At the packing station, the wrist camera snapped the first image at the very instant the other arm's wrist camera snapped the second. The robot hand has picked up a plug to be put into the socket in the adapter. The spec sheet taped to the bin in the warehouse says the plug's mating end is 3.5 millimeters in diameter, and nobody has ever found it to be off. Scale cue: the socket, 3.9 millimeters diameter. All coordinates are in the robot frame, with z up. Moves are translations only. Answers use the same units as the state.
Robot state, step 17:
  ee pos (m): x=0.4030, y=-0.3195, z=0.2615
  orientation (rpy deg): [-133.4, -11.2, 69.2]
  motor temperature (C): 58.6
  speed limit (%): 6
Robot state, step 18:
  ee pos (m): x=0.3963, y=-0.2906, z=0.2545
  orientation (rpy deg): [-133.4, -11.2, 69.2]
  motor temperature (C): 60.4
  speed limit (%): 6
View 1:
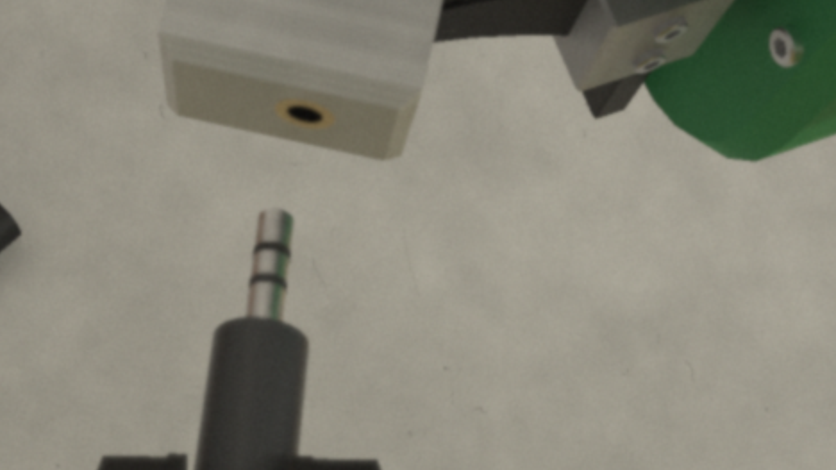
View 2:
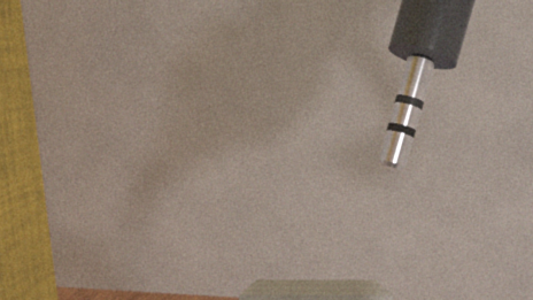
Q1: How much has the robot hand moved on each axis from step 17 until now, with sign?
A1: x=-0.0067, y=0.0289, z=-0.0070

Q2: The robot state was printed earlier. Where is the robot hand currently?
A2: x=0.3963, y=-0.2906, z=0.2545
